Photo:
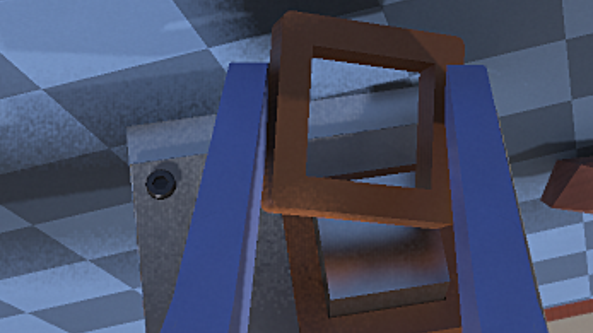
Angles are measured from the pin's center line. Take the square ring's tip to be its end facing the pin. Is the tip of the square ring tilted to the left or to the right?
The tip is tilted to the left.
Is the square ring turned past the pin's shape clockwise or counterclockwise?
clockwise
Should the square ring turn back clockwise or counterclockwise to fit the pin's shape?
counterclockwise
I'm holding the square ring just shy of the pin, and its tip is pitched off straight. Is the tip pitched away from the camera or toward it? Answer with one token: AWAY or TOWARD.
AWAY
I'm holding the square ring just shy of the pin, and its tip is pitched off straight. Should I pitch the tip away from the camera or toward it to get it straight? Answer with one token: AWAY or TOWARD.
TOWARD
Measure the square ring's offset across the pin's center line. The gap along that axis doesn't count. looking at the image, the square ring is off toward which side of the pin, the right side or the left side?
the left side
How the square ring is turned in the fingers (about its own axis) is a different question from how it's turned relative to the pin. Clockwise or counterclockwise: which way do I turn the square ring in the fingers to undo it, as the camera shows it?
counterclockwise
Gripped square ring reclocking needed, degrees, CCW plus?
+2.2°
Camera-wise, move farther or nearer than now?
Nearer
